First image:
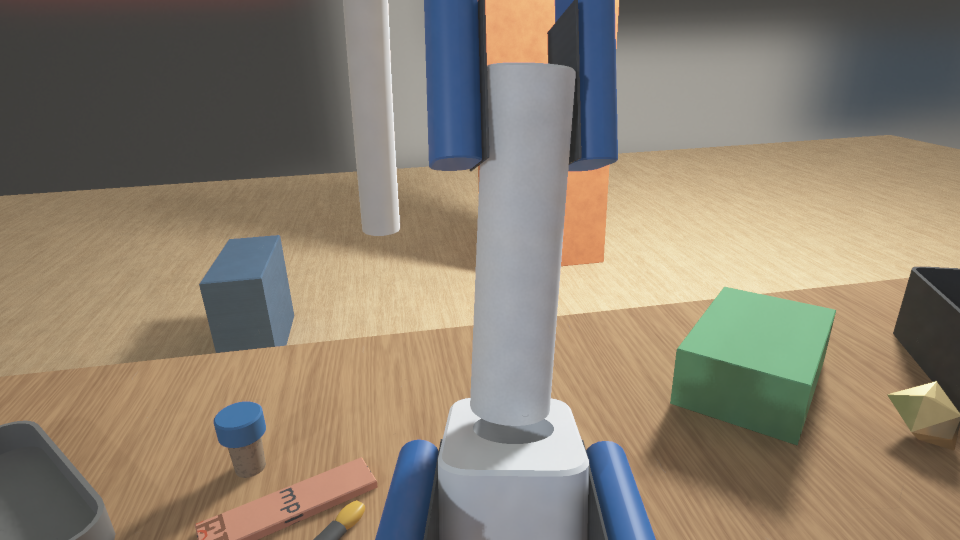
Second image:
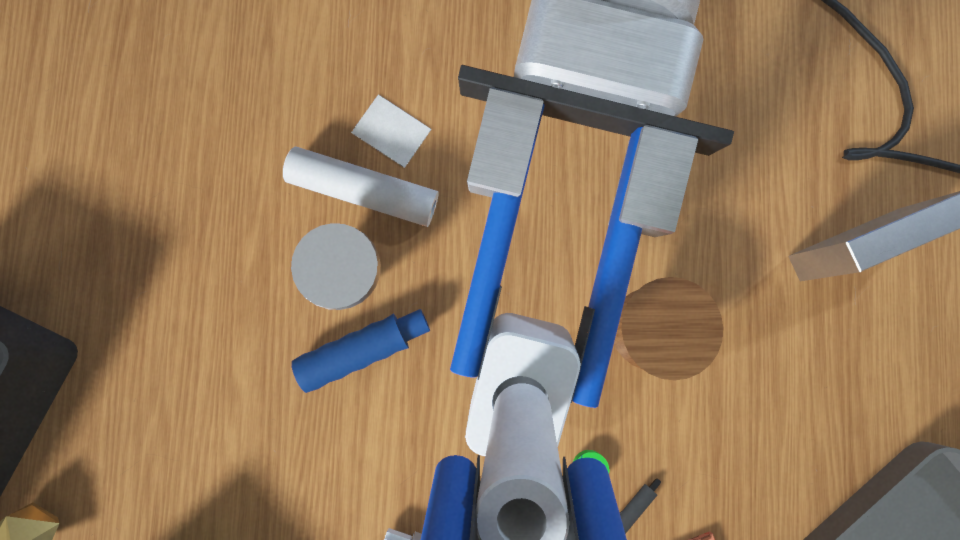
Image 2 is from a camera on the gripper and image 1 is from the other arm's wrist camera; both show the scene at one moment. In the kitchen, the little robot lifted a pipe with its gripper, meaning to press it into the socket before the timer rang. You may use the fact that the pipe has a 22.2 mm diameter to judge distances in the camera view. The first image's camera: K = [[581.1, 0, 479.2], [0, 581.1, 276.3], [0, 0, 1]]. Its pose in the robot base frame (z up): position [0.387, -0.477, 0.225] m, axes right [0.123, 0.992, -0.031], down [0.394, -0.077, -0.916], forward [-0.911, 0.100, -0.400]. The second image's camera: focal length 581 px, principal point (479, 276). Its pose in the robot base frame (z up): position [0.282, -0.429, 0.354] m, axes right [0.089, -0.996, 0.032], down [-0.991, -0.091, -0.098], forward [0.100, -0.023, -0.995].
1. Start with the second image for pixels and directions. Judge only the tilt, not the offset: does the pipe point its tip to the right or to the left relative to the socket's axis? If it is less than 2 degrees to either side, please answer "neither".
neither

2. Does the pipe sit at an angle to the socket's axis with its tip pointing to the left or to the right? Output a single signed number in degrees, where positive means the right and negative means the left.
1.0

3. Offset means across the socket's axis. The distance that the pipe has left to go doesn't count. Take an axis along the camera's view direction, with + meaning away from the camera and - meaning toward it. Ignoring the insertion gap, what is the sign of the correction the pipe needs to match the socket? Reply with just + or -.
-

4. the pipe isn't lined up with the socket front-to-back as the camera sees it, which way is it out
back, away from the camera

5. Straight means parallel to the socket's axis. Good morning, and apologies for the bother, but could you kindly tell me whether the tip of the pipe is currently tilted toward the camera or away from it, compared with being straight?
Away

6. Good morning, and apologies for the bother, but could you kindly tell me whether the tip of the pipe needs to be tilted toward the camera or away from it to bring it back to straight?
Toward

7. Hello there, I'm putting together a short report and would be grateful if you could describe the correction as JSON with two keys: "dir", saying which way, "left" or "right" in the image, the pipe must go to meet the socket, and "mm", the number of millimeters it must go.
{"dir": "left", "mm": 0.6}

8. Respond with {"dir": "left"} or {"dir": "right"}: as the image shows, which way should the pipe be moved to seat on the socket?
{"dir": "left"}
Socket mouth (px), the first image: (513, 427)
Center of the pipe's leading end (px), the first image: (509, 406)
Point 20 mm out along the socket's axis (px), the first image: (513, 357)
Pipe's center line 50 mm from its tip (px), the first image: (520, 228)
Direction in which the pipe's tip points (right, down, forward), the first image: [-0.04, 0.97, 0.23]
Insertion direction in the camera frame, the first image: [0.01, 0.99, 0.13]
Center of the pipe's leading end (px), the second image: (522, 411)
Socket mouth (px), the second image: (520, 403)
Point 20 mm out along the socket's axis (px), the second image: (521, 424)
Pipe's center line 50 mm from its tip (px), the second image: (522, 459)
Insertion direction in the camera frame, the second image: [0.05, -0.18, 0.98]
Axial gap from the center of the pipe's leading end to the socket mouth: 5.7 mm
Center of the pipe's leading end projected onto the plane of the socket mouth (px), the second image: (522, 405)
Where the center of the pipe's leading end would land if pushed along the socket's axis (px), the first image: (509, 426)

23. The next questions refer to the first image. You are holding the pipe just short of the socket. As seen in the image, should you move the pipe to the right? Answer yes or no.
Yes

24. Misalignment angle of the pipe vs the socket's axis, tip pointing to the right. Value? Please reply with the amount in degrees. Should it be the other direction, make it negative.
-3.1
